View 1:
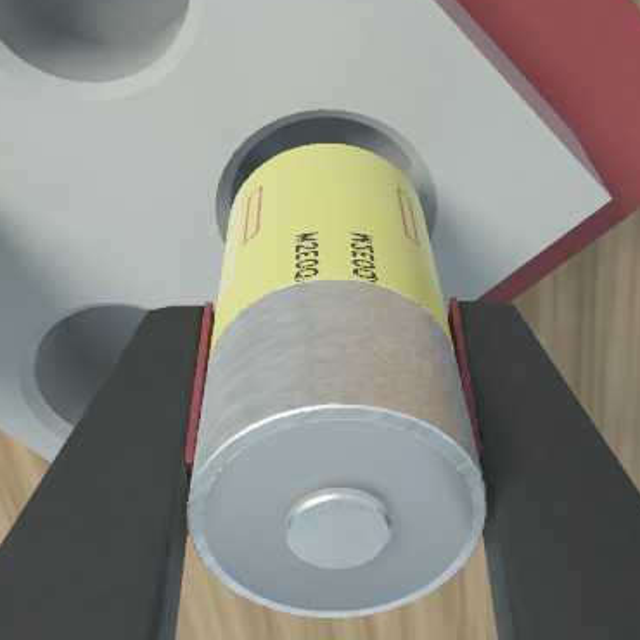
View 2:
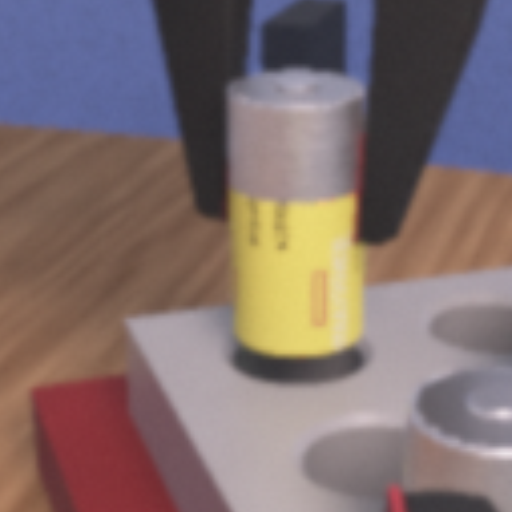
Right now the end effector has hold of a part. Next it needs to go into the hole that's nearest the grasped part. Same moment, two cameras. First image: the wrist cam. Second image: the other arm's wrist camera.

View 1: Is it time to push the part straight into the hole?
Yes. It's lined up and straight, so slide it straight in.
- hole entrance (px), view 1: (326, 212)
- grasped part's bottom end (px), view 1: (326, 230)
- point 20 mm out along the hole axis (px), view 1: (327, 293)
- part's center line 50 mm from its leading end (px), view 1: (338, 522)
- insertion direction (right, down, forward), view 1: [-0.03, -0.50, 0.87]
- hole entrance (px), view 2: (297, 350)
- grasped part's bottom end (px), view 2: (298, 329)
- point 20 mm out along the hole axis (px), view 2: (298, 258)
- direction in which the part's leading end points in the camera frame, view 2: [0.03, 0.89, 0.45]
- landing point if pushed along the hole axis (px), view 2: (298, 350)
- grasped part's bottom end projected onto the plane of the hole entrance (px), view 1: (326, 213)
